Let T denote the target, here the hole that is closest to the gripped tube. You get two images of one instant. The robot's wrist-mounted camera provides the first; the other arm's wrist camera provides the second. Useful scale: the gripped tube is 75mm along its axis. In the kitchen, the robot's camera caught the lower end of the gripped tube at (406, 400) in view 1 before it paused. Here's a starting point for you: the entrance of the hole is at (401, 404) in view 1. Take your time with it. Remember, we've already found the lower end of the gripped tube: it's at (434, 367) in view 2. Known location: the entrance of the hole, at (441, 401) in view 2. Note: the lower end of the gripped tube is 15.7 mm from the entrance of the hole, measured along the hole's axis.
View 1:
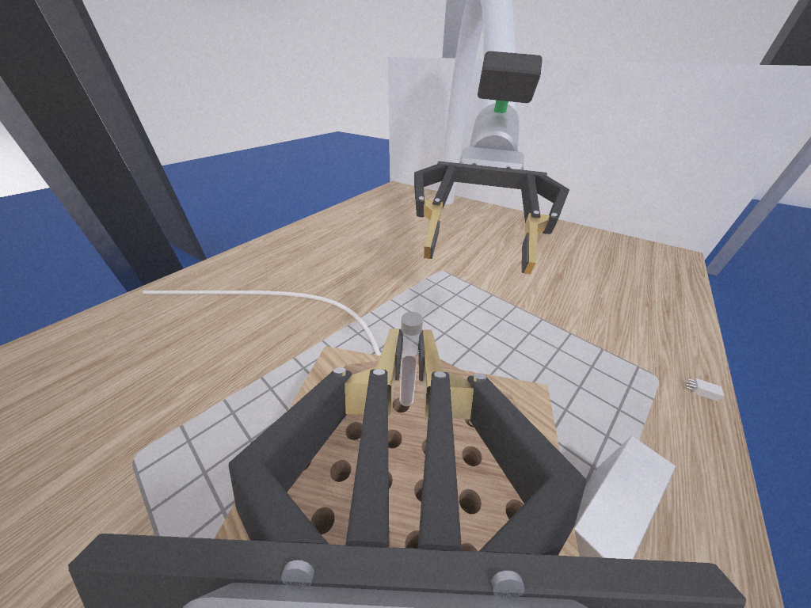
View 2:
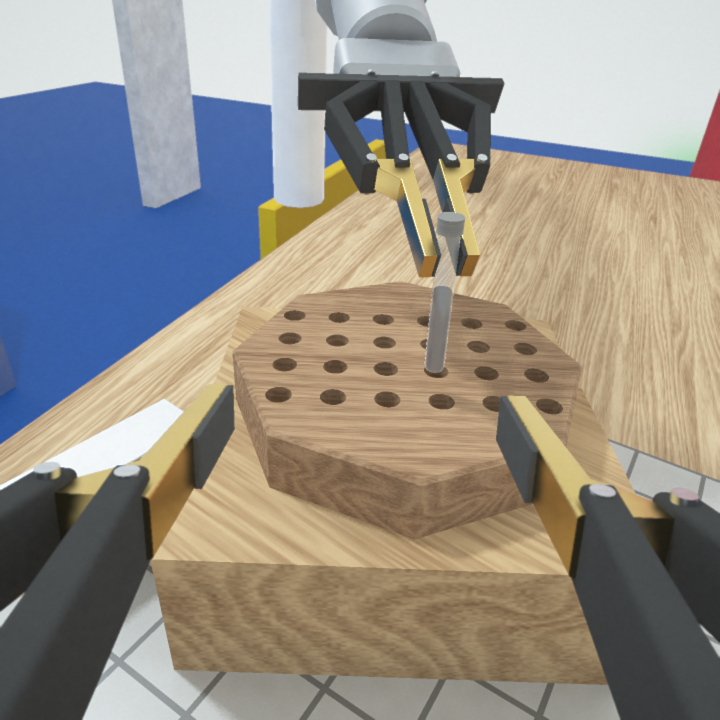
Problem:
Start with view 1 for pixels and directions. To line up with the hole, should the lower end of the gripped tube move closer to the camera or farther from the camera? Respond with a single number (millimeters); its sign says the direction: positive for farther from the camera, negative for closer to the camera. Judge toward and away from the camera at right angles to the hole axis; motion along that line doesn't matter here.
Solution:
6.6
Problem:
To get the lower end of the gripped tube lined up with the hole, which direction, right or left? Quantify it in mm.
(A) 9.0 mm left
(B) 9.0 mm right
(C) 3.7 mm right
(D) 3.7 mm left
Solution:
D
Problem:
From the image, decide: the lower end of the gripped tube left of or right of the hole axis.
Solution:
Right
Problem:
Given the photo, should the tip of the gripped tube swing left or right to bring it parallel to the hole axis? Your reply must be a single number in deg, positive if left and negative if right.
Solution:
-1
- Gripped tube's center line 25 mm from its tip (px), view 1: (408, 378)
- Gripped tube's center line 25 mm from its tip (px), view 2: (439, 322)
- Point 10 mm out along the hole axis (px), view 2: (444, 384)
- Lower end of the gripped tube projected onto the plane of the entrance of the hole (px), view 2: (430, 394)
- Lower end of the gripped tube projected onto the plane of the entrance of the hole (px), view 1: (406, 412)
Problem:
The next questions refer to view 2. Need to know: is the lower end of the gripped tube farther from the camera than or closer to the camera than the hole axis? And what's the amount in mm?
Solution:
4.8 mm farther
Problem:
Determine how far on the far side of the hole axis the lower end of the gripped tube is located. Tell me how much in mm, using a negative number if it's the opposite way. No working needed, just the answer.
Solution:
4.8
